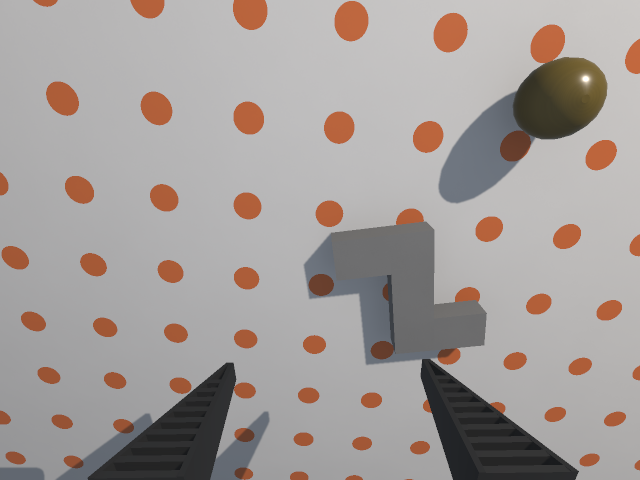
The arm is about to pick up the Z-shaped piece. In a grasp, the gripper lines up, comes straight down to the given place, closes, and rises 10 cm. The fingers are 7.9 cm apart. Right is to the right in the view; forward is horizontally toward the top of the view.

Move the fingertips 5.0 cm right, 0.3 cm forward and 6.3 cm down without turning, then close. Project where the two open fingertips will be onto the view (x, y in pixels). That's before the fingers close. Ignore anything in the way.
[343, 289] and [474, 286]

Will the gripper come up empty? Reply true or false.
false

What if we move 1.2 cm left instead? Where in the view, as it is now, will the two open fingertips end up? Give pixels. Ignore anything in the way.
[207, 370] and [392, 366]

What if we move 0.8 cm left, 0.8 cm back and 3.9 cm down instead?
[238, 328] and [383, 325]

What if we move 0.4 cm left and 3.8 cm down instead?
[246, 318] and [394, 315]

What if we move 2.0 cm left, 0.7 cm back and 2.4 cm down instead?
[208, 346] and [365, 343]

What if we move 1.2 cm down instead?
[241, 352] and [413, 348]

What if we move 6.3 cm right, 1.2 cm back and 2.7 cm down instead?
[371, 351] and [525, 348]

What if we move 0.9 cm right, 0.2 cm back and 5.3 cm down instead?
[273, 305] and [409, 302]

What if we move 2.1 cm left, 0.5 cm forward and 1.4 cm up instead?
[169, 389] and [378, 385]
